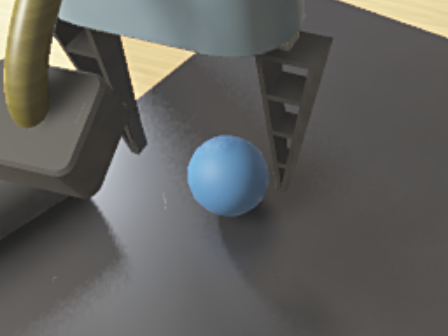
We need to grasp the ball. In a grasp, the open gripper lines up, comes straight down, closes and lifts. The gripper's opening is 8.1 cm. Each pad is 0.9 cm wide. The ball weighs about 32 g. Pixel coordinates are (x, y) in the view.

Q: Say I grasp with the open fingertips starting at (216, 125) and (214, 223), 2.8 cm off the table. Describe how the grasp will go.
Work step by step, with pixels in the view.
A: Way in: clear.
The fingers overlap it by 1.9 cm from their tips.
Width at the pads: 4.4 cm
Once gripped, the pads press on it about 10° from head-on.
Weight: about 32 g
Center of mass: (228, 176), 0.7 cm horizontally from the middle of where it's gripped
The pads can hold that.
Answer: It's held firmly, and lifts cleanly.
